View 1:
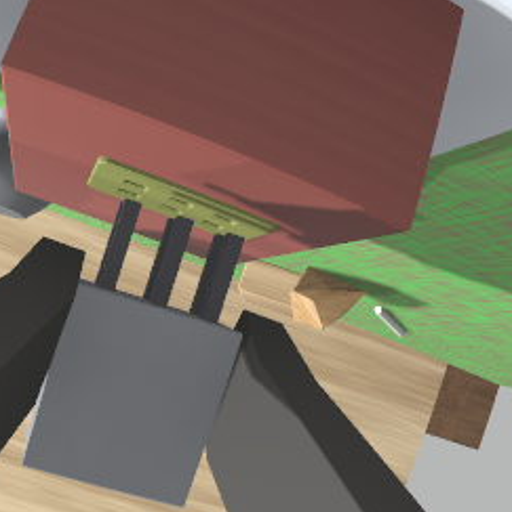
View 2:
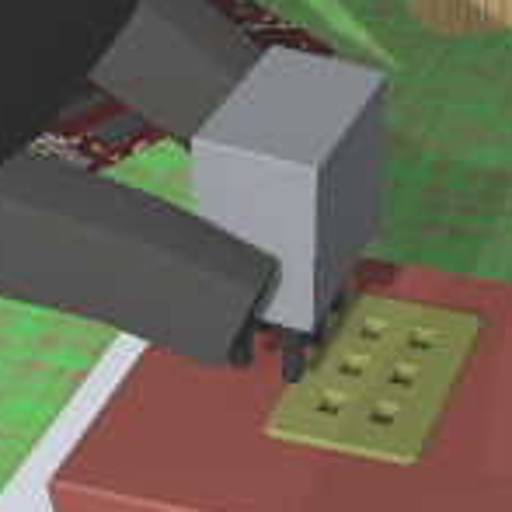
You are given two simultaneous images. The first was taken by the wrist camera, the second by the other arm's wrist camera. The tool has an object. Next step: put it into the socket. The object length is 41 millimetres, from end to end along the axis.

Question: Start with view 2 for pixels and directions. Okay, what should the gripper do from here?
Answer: Swing the object's rear end 6.1° left, pivoting on its tip. Move the object 12 mm right and 5 mm closer to the camera. Then guide it straight in.
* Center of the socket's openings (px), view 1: (175, 206)
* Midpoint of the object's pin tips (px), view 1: (180, 219)
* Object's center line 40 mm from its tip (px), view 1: (102, 462)
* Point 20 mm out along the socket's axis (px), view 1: (137, 315)
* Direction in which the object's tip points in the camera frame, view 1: [0.30, -0.95, -0.10]
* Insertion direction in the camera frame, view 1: [0.33, -0.94, 0.00]
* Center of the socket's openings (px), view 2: (377, 369)
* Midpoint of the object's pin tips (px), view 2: (289, 334)
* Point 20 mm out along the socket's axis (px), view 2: (368, 266)
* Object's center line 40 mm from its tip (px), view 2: (293, 112)
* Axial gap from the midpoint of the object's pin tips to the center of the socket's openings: 4 mm
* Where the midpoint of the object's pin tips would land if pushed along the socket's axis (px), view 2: (292, 355)
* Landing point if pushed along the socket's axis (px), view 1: (189, 193)

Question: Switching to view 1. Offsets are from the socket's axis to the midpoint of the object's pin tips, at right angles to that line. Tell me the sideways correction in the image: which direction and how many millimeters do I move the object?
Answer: Left, 1 mm

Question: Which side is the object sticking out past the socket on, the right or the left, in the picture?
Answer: right
